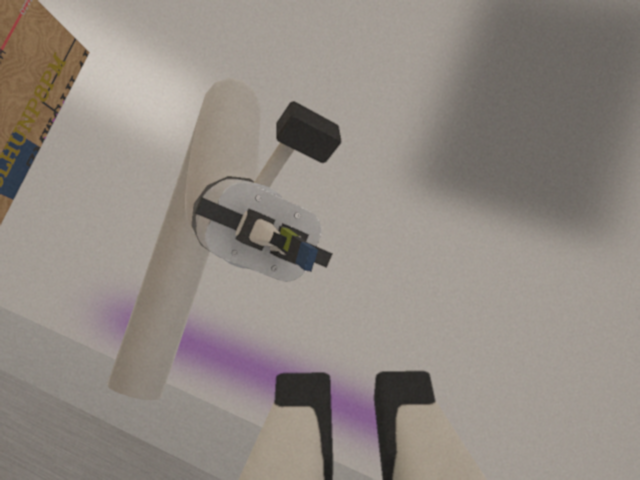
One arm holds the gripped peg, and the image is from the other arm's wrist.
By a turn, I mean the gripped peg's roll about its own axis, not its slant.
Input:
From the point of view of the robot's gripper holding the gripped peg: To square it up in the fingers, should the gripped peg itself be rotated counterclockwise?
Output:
yes

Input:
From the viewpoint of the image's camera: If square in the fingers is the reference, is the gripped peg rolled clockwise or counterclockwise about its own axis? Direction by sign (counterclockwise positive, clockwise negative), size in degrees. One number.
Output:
+11

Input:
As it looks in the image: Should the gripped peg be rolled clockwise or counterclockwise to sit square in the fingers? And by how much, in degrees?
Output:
clockwise, 11°

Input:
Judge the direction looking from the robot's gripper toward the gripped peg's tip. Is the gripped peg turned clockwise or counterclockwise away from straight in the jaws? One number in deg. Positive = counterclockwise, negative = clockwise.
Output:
-11
